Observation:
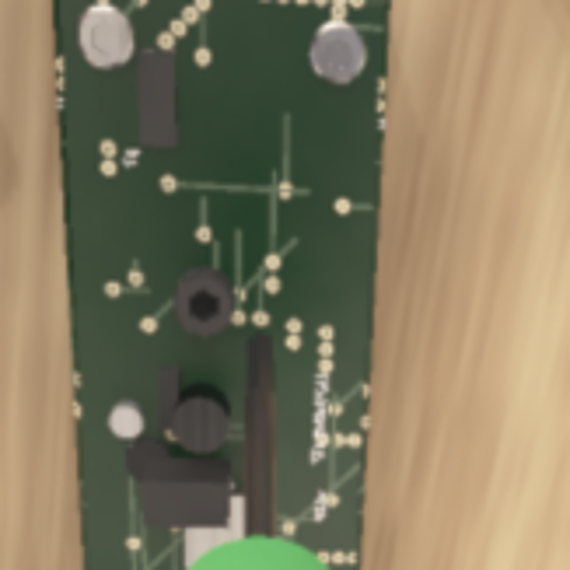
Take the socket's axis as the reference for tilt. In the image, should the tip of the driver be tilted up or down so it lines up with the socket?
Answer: down
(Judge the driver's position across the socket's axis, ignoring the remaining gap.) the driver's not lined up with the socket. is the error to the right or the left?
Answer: to the right
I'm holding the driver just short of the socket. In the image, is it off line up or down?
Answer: down
